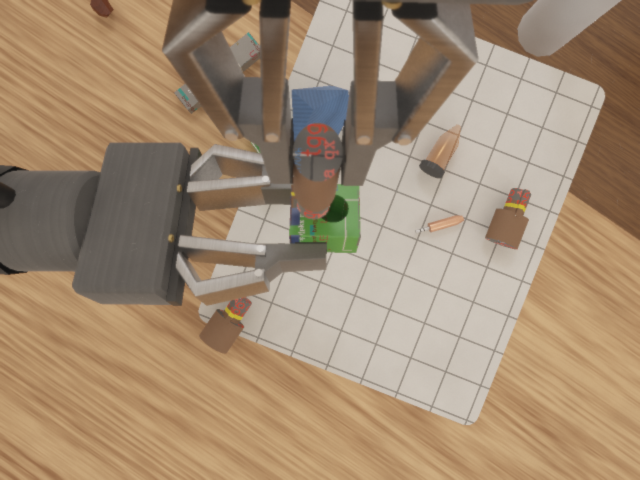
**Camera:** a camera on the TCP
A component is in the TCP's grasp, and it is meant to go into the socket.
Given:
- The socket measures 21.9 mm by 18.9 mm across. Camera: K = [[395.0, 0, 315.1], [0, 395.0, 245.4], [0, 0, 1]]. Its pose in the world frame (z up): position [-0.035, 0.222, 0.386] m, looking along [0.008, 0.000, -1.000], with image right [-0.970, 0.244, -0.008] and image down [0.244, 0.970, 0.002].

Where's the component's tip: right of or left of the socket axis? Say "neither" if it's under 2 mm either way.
Left

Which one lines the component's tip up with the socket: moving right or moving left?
Right

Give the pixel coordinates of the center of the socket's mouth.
[332, 208]

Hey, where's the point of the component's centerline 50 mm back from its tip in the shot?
[317, 154]

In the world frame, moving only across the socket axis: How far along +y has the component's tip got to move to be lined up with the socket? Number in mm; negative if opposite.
1.0

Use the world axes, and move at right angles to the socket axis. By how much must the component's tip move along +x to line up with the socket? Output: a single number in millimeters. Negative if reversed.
-11.9

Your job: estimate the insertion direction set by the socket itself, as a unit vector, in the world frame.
[0.11, 0.36, -0.93]

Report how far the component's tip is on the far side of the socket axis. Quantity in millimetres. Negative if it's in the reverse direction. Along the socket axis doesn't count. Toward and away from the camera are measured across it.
-2.9

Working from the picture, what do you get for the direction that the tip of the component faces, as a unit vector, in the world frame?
[0.14, 0.35, -0.93]

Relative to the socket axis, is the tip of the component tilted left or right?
Left

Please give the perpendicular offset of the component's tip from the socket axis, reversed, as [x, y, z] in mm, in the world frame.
[-11.9, 1.0, -1.0]

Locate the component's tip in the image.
[313, 205]

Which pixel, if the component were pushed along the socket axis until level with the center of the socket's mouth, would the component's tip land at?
[313, 211]
